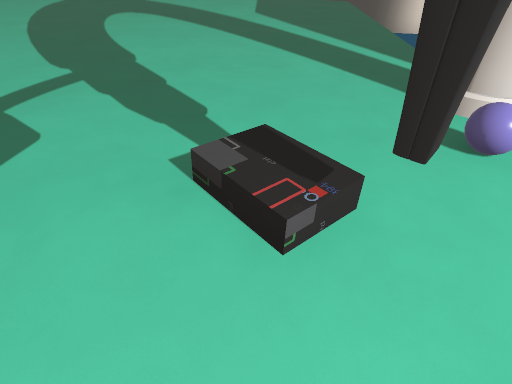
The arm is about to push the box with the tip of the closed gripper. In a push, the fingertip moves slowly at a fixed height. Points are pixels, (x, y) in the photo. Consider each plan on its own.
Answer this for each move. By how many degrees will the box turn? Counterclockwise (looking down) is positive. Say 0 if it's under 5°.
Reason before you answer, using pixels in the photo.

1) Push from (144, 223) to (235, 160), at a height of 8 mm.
Center of mass: (272, 178)
Looking along the push, its line passes 31 mm left of the center of mass.
Pushing on the left turns it clockwise.
Answer: -38

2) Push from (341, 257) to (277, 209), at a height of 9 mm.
Center of mass: (272, 178)
Looking along the push, its line passes 16 mm left of the center of mass.
Pushing on the left turns it clockwise.
Answer: -8

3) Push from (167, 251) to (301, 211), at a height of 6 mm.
Center of mass: (272, 178)
Looking along the push, its line passes 26 mm right of the center of mass.
Pushing on the right turns it counterclockwise.
Answer: 37

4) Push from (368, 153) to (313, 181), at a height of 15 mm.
Center of mass: (272, 178)
Looking along the push, its line passes 20 mm left of the center of mass.
Pushing on the left turns it clockwise.
Answer: -22

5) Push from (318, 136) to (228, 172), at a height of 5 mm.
Center of mass: (272, 178)
Looking along the push, its line passes 27 mm right of the center of mass.
Pushing on the right turns it counterclockwise.
Answer: 48

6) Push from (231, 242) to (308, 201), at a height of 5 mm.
Center of mass: (272, 178)
Looking along the push, its line passes 22 mm right of the center of mass.
Pushing on the right turns it counterclockwise.
Answer: 43

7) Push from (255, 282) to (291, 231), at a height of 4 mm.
Center of mass: (272, 178)
Looking along the push, its line passes 25 mm right of the center of mass.
Pushing on the right turns it counterclockwise.
Answer: 16

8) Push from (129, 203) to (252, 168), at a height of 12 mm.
Center of mass: (272, 178)
Looking along the push, its line passes 13 mm left of the center of mass.
Pushing on the left turns it clockwise.
Answer: -22
